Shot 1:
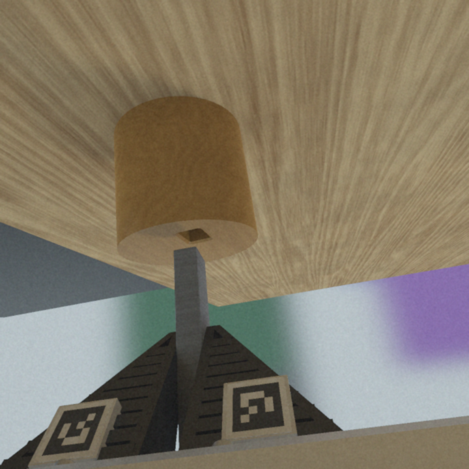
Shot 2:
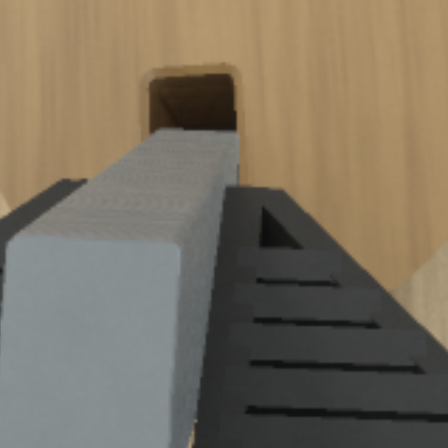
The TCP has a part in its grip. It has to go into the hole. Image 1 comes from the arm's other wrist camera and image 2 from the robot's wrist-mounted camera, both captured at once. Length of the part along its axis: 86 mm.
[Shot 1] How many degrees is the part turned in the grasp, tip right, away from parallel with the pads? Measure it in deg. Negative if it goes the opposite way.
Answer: 0
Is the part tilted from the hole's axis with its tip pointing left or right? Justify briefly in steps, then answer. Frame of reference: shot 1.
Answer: Tip at (189, 256)
30 mm back along its center line: (193, 327)
If it were straight, that would be at (197, 329)
The difference has a component of 3.3 px left
At about 2.64 px/mm, that's 3.3 / 2.64 = 1.2 mm
Its back end leans asin(1.2 / 30) = 2° that way, so its tip points right
Final answer: right
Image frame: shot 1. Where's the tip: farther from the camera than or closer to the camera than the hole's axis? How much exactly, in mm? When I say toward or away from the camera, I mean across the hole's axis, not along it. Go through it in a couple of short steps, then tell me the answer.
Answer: Tip at (189, 256), hole at (194, 236)
Gap along the axis ≈ 10.7 mm
Pushed straight in, it lands at (187, 232)
Its miss has a component of 5.3 px closer to the camera
Scale that way ≈ 0.77 px/mm
Offset = 5.3 / 0.77 = 6.9 mm
Final answer: closer, 6.9 mm
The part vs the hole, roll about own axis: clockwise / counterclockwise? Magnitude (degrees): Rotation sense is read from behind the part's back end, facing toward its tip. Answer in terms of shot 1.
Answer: clockwise, 7°
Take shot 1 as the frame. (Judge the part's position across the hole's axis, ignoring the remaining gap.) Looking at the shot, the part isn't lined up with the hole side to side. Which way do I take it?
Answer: Right
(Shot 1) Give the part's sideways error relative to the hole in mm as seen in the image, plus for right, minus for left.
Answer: -2.8 mm
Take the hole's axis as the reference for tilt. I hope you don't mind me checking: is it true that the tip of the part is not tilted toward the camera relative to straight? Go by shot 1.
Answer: Yes
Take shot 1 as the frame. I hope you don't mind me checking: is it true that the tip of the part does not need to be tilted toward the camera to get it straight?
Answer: No
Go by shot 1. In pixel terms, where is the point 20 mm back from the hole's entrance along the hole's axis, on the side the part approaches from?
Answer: (199, 280)
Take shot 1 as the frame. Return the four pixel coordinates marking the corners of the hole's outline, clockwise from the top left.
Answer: (176, 233), (198, 228), (211, 239), (190, 244)
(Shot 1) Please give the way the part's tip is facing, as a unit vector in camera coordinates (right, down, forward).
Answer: [-0.11, -0.87, 0.48]
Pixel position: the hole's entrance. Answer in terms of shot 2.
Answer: (193, 145)
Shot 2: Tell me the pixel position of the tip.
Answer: (194, 203)
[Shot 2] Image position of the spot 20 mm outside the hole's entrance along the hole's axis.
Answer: (182, 125)
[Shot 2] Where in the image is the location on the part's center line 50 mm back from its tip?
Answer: (149, 279)
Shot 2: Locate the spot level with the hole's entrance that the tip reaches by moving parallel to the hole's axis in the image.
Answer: (199, 209)
